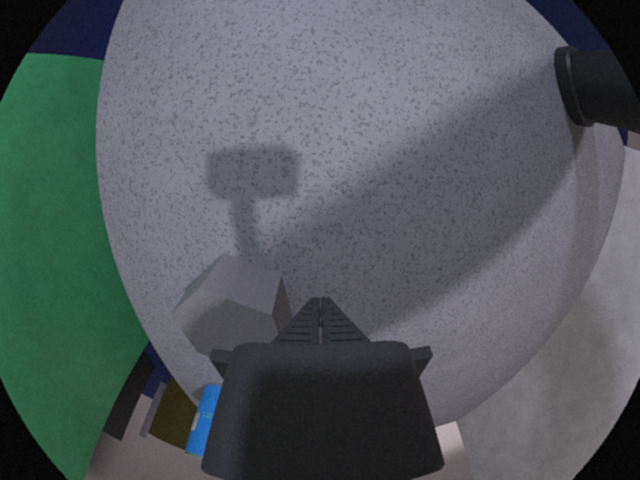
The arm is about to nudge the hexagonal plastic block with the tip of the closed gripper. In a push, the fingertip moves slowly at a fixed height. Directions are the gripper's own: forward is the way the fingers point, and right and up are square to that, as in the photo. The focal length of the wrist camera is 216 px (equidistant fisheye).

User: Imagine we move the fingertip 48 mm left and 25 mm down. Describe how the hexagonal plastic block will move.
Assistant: It slides along with almost no turn.

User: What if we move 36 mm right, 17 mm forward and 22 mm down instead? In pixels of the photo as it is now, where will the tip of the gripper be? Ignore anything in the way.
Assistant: (371, 305)

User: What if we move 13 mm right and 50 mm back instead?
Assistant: (353, 377)

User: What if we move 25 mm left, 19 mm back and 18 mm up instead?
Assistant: (266, 298)
